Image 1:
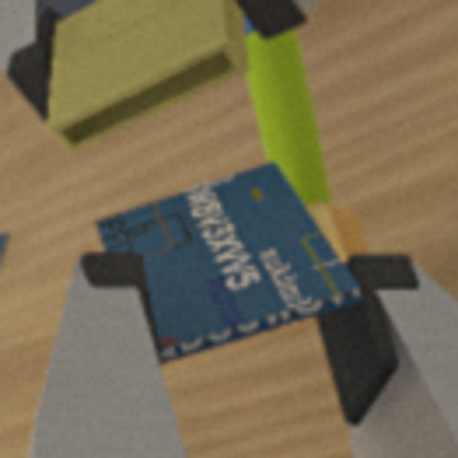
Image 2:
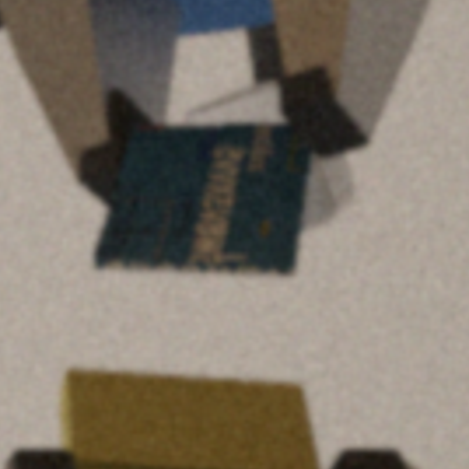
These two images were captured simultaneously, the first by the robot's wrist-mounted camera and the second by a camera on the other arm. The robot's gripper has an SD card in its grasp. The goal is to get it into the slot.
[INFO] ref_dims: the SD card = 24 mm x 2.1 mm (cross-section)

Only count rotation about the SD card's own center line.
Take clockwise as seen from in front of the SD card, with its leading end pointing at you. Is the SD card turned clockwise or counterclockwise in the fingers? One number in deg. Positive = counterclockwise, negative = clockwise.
-22.8
